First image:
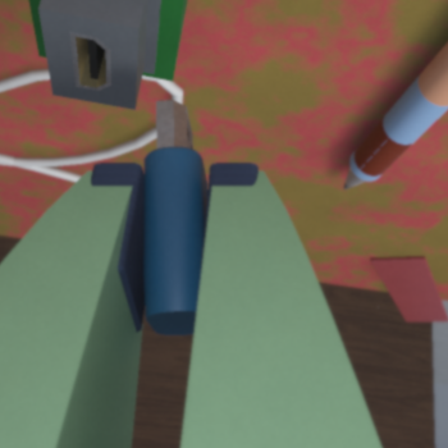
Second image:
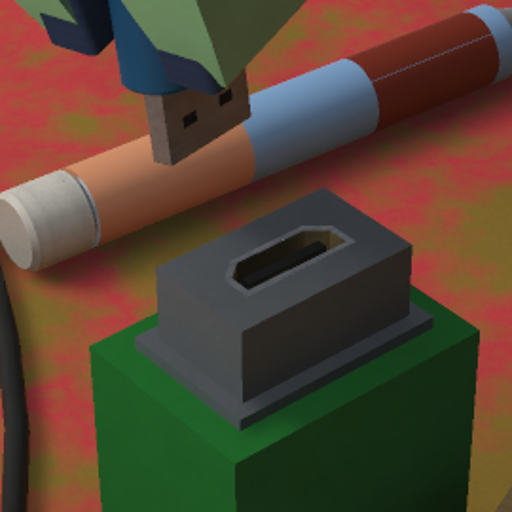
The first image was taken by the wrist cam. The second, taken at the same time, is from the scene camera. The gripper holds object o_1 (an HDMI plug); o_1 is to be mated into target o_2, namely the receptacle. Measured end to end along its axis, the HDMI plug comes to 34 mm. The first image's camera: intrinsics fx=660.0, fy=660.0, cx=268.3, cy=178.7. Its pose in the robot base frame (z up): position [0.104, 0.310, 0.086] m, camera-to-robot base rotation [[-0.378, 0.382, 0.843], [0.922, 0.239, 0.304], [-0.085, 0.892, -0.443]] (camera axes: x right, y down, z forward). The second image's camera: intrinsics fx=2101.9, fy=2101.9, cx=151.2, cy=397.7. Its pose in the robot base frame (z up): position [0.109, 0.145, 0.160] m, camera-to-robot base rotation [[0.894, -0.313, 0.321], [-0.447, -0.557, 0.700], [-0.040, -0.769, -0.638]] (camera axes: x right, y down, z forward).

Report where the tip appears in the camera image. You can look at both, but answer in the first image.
[176, 120]
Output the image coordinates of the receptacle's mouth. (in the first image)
[92, 64]
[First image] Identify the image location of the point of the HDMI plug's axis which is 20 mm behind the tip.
[178, 232]
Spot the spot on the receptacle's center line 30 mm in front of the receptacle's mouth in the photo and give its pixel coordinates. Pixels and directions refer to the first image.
[51, 228]
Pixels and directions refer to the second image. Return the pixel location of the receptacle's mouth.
[284, 256]
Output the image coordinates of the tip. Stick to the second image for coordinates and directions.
[197, 138]
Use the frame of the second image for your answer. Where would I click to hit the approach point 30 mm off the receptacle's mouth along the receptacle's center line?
[284, 19]
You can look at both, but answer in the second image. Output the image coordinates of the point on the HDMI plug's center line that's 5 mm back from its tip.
[192, 98]
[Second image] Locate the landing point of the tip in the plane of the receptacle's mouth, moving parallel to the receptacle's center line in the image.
[199, 196]
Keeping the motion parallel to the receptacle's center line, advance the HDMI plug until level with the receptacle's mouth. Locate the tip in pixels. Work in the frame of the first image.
[182, 81]
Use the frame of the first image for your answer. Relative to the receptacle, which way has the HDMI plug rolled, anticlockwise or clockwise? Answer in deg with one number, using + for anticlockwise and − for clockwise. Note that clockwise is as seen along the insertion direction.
+12
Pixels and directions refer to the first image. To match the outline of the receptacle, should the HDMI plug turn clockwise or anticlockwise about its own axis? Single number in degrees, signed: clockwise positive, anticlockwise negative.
+12
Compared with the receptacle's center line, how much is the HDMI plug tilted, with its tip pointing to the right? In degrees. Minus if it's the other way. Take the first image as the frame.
-9
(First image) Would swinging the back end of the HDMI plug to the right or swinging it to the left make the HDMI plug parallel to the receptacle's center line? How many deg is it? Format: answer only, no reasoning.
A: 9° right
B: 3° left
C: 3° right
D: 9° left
D
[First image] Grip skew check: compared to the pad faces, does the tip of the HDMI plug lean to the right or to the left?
left
